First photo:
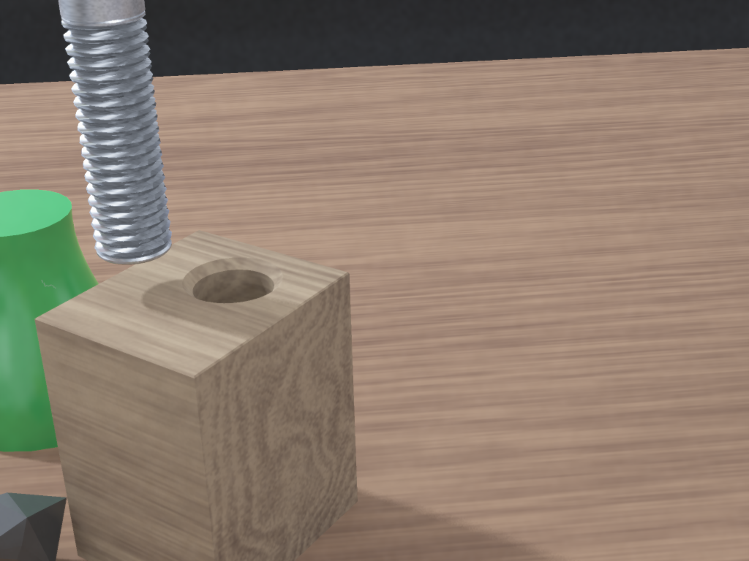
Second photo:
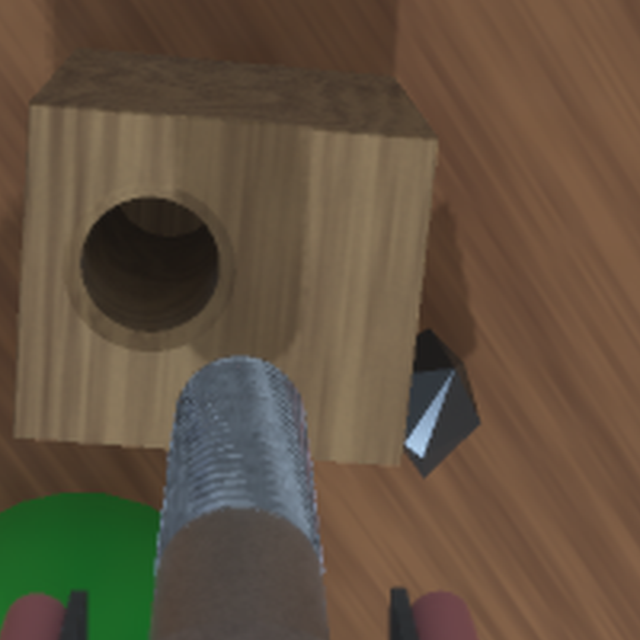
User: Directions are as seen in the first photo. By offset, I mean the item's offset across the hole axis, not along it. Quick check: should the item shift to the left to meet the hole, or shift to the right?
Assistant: It should shift to the right.
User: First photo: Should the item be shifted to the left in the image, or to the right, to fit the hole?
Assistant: It should be shifted to the right.
